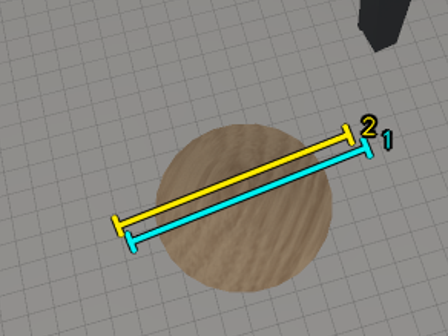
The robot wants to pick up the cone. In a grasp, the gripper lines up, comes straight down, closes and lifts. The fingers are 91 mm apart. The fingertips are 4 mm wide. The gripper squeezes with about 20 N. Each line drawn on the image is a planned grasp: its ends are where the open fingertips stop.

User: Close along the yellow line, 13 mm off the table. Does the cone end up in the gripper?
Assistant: No
